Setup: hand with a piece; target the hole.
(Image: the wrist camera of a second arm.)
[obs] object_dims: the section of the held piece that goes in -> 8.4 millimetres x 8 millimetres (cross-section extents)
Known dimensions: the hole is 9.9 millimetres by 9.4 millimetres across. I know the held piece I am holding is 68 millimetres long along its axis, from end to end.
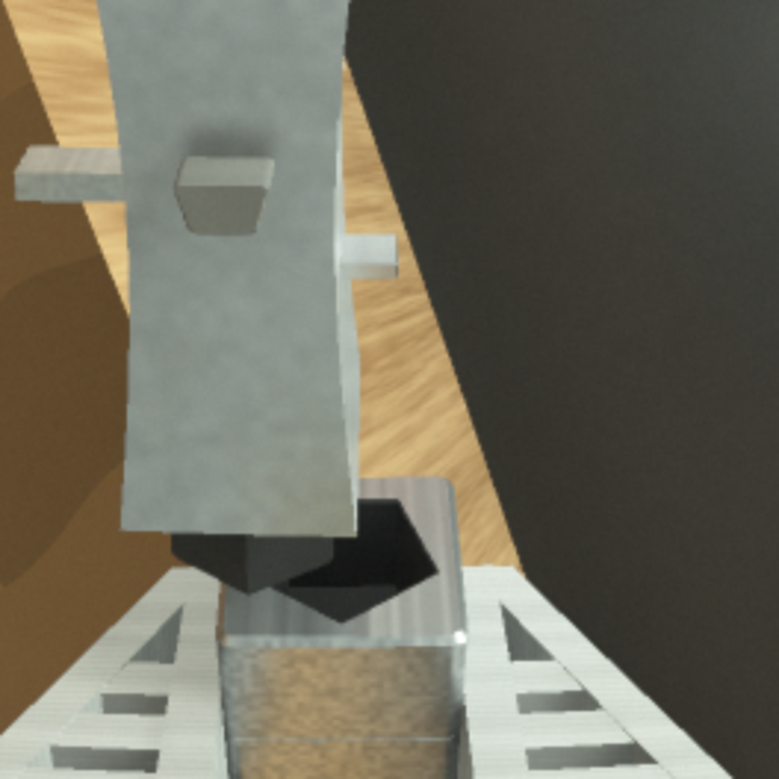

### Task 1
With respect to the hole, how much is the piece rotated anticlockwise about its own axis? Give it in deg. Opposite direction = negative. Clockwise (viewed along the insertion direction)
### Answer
-1
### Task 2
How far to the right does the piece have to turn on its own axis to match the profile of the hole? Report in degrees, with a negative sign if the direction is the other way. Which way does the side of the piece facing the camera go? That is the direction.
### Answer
1
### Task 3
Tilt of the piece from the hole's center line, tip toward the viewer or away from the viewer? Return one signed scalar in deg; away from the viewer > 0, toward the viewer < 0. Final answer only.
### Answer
-6
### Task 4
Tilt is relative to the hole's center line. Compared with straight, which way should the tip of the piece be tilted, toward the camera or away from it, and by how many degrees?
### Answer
Away from the camera, 6°
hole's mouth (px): (341, 552)
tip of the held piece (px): (254, 546)
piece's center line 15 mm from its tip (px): (246, 295)
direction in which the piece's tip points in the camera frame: [0.00, 0.94, 0.35]
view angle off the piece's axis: 53°
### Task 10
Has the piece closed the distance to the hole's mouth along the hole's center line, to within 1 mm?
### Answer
yes
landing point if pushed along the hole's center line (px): (254, 552)
